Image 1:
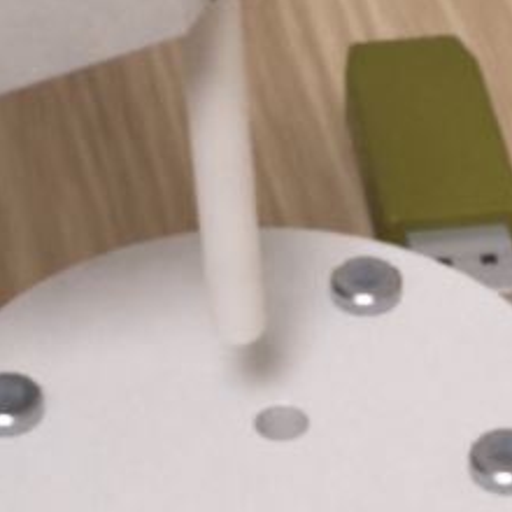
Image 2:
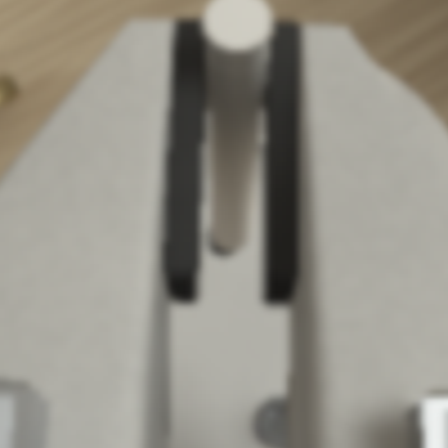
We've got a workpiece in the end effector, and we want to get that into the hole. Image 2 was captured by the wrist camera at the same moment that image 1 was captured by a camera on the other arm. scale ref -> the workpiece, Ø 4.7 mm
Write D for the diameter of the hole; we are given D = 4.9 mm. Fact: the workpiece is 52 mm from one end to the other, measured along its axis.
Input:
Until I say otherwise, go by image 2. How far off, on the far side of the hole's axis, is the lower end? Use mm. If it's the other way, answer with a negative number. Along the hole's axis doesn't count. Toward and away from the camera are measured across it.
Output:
-3

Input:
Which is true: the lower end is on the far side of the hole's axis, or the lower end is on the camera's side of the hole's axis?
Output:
Camera's side

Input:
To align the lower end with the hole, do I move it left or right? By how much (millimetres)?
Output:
Left, 1 mm

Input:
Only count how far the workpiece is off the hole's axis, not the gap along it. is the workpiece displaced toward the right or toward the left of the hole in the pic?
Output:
toward the right

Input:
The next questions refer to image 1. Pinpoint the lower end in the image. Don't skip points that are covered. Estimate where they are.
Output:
(238, 324)

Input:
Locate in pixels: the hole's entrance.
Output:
(281, 421)

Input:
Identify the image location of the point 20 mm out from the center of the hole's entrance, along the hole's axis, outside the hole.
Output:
(277, 244)

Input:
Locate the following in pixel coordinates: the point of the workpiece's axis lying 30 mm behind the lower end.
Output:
(211, 42)

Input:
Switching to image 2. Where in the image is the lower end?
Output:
(231, 231)

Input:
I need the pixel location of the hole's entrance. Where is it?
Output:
(223, 237)

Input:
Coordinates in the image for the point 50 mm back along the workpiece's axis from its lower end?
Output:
(237, 31)

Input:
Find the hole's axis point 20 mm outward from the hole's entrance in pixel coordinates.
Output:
(205, 186)

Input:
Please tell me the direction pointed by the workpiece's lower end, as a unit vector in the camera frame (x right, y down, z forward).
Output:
[-0.08, 0.41, 0.91]

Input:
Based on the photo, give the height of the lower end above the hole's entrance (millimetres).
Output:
12 mm

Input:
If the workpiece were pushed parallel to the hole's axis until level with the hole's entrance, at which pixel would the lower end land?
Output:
(240, 259)

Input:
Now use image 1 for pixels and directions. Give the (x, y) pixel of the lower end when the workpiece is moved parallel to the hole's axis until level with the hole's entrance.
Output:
(242, 429)

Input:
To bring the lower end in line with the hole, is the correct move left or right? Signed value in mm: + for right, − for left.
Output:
4

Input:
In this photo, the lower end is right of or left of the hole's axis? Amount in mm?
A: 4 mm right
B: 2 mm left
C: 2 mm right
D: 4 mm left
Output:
D
